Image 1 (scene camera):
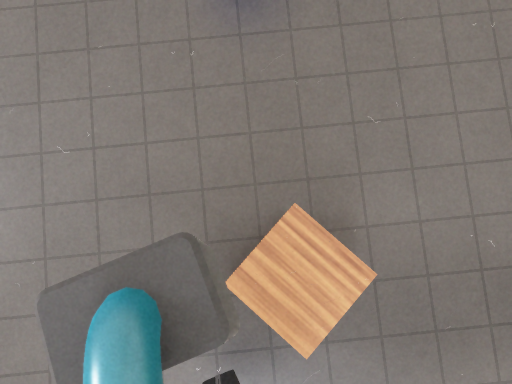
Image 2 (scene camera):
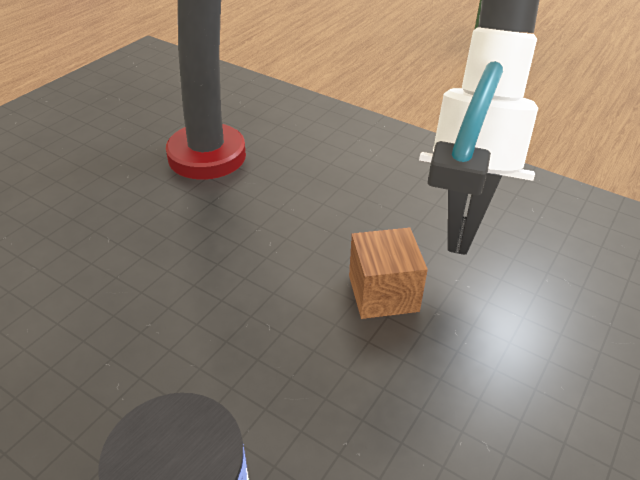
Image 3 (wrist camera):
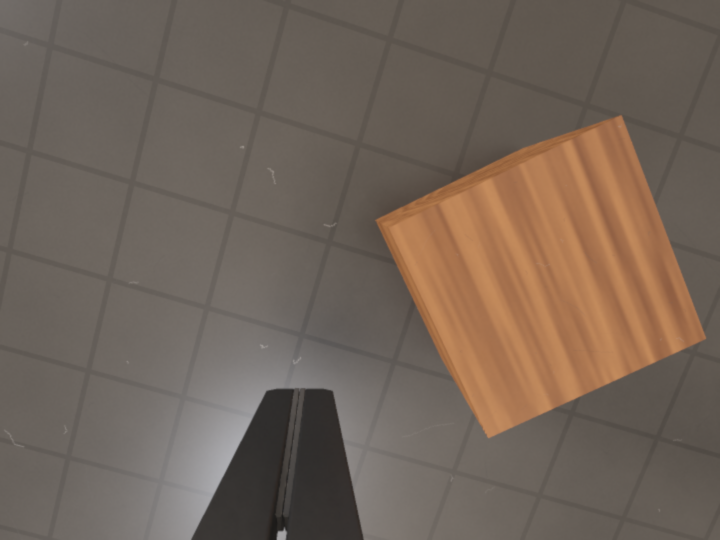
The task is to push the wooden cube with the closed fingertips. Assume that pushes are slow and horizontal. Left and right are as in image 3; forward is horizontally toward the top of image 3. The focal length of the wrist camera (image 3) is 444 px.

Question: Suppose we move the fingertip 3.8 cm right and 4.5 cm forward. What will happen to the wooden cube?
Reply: It slides, and turns clockwise by about 25° (seen from above).
